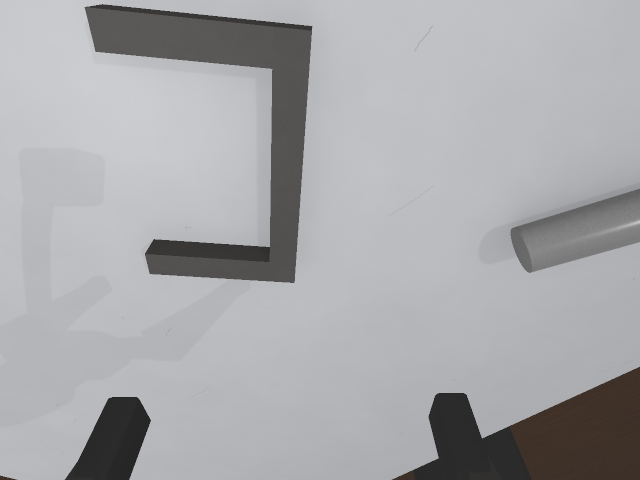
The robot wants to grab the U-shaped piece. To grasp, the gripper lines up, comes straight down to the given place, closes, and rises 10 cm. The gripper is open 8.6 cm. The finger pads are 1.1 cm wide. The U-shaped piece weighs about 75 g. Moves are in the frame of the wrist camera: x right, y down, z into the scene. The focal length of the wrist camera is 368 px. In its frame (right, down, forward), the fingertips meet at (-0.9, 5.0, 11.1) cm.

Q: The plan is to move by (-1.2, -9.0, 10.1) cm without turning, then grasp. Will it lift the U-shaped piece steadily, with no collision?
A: Yes.
